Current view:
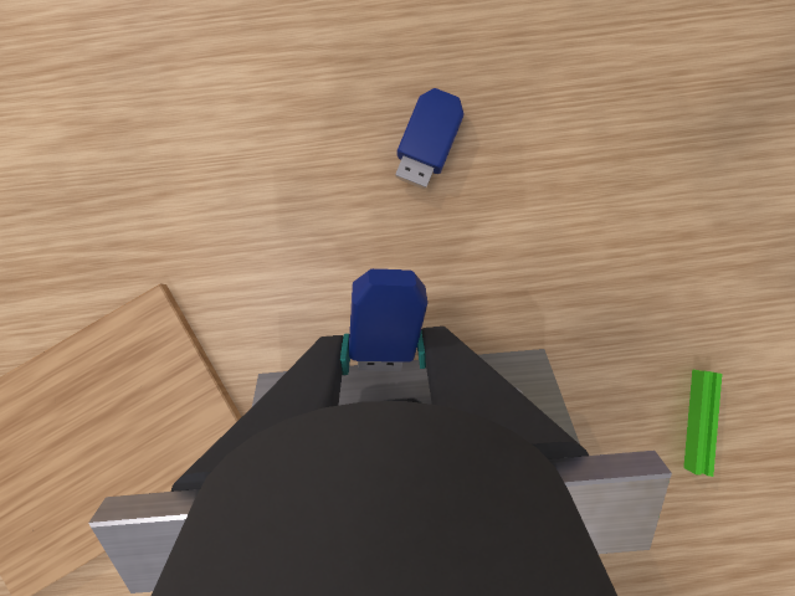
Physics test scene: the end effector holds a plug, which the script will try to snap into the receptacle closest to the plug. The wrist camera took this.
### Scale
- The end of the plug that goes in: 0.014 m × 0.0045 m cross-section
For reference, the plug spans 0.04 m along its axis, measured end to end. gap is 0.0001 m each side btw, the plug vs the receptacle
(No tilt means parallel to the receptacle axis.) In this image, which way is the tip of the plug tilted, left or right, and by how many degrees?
Left, 10 degrees

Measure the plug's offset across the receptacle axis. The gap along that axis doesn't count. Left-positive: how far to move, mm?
-4.8 mm

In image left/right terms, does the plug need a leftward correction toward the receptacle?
No

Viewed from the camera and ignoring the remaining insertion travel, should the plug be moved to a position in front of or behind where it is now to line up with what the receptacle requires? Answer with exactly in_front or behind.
in_front

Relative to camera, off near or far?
Far

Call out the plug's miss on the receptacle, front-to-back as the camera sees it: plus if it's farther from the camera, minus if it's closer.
+8.5 mm
